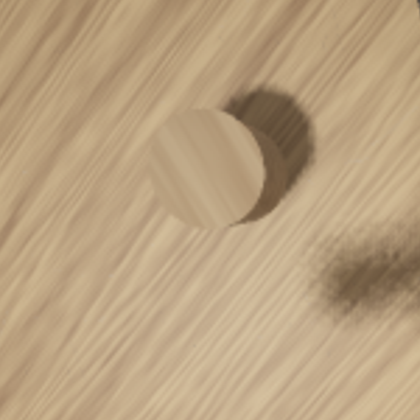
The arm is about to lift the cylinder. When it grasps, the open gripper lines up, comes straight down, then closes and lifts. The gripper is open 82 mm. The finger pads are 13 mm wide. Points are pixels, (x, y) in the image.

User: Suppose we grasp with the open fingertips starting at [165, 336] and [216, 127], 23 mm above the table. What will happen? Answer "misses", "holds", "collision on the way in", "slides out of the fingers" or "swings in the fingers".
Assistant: collision on the way in
